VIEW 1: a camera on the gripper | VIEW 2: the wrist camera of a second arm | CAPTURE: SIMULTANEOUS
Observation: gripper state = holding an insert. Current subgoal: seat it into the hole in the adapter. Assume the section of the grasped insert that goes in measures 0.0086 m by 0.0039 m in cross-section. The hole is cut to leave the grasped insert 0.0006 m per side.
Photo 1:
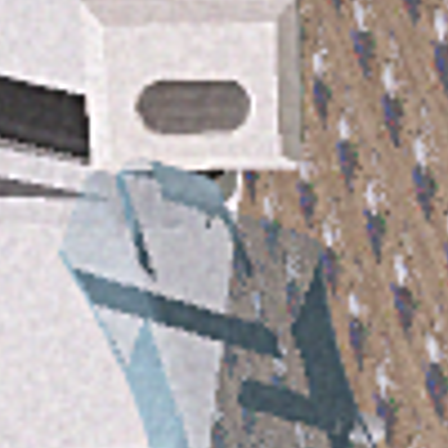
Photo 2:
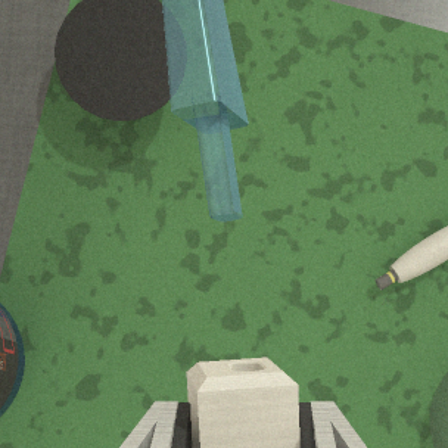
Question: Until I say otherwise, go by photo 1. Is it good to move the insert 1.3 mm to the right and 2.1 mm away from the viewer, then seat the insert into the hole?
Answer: Not yet. Tilt the insert's tail end 9° to the left and 6° away from the viewer, pivoting on its tip. Twist it 23° anticlockwise, as seen from its tail end. Then make that move, and push it straight in.
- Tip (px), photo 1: [168, 188]
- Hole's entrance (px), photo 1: [194, 107]
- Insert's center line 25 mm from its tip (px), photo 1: [207, 295]
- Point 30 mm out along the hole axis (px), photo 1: [178, 246]
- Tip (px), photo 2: [226, 217]
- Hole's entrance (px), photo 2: [247, 365]
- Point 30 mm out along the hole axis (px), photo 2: [238, 177]
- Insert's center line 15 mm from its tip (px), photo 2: [212, 121]
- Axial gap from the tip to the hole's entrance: 23.9 mm
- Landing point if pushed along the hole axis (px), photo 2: [234, 367]
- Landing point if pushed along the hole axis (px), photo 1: [182, 82]
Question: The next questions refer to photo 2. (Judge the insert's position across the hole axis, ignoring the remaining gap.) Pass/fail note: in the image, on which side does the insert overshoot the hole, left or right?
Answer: Left
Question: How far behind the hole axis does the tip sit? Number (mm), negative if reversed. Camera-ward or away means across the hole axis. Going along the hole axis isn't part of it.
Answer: -1.2
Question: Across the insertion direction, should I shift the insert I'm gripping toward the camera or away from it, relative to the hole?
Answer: I should shift it away from the camera.
